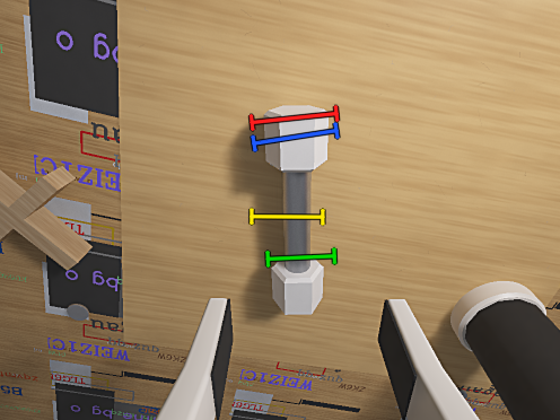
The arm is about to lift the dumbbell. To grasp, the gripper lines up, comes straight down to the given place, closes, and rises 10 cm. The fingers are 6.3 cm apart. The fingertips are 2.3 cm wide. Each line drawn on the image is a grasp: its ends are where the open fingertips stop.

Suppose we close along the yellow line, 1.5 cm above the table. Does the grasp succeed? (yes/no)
yes
